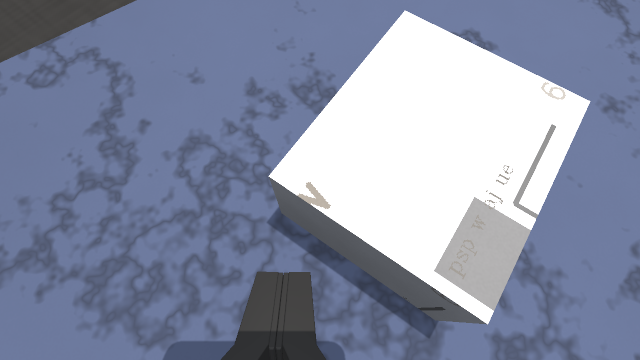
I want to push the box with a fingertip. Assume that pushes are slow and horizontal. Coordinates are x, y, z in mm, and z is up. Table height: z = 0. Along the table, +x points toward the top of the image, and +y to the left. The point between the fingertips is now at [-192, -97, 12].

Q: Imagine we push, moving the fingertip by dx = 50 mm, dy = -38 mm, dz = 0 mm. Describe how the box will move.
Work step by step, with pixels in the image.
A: The push goes from [284, 286] to [390, 146].
In the image, it goes mostly up.
The center of mass is at [419, 162]. Projected to the push's height, it's at [415, 169].
The push's line passes left of the center of mass.
Pushing up, left of the center of mass, turns it clockwise.
Answer: It slides, and turns clockwise by about 15° (seen from above).

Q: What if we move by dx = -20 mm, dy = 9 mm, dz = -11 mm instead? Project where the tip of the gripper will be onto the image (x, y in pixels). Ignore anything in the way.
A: [258, 353]
